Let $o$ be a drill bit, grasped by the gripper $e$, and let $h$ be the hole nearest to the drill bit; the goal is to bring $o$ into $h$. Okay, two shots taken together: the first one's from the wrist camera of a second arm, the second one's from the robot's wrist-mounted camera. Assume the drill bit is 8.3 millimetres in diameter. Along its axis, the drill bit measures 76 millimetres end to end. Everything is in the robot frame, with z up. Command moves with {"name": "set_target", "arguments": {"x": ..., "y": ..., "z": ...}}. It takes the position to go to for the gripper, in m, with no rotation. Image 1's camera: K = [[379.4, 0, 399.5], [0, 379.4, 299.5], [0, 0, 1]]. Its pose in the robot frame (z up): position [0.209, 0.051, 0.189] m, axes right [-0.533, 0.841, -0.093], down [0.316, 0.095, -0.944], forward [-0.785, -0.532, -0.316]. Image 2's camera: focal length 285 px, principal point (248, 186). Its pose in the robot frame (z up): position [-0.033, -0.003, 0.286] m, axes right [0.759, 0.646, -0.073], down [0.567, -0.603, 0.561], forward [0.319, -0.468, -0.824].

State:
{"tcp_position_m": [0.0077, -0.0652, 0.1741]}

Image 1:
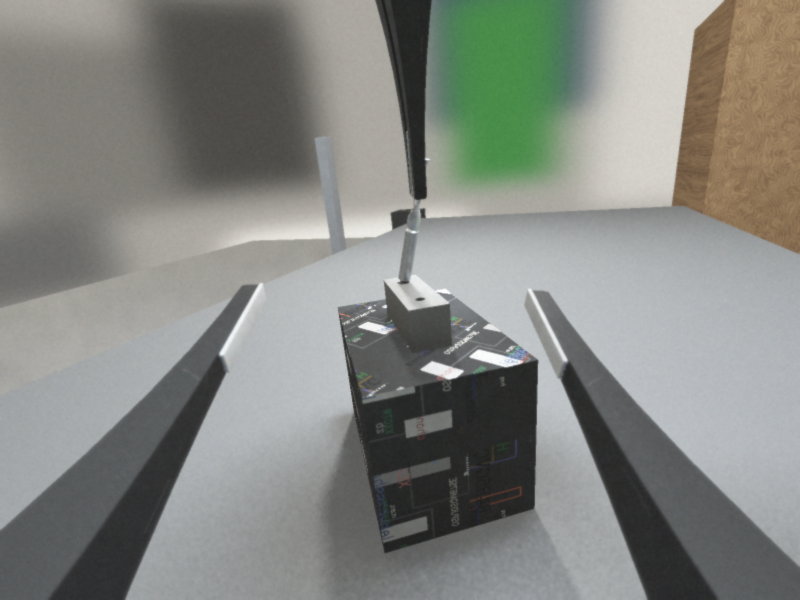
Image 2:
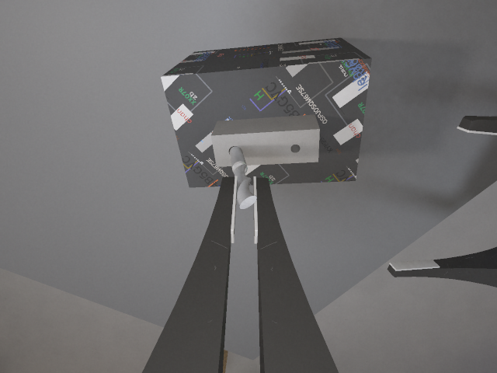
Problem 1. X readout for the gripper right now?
0.0077
